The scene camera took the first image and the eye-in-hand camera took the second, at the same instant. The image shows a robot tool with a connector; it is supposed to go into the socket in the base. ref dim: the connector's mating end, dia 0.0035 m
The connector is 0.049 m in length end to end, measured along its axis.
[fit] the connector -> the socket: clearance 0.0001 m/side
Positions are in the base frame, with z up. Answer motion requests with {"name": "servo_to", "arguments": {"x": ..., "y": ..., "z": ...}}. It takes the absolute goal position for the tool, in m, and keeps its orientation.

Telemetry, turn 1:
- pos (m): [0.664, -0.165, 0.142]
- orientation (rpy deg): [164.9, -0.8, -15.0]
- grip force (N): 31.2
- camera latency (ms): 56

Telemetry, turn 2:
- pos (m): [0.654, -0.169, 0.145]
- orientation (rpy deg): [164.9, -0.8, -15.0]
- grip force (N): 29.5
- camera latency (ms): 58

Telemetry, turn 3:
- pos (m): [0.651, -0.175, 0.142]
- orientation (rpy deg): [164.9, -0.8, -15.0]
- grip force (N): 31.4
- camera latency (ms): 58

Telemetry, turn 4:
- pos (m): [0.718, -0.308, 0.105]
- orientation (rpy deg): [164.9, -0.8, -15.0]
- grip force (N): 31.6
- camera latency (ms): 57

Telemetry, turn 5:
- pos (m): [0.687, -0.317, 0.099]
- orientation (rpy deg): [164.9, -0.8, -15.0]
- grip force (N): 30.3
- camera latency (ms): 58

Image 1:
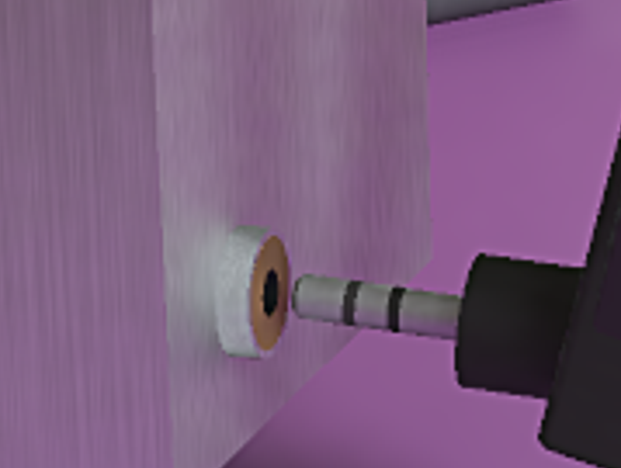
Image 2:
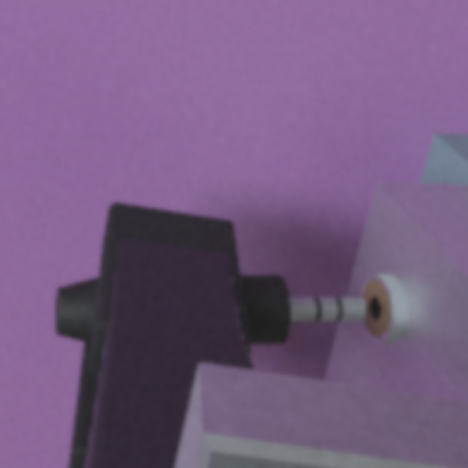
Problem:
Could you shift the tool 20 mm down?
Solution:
{"name": "servo_to", "arguments": {"x": 0.687, "y": -0.317, "z": 0.079}}

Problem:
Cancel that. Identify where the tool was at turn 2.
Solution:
[0.654, -0.169, 0.145]

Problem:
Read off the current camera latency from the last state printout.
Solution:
58 ms
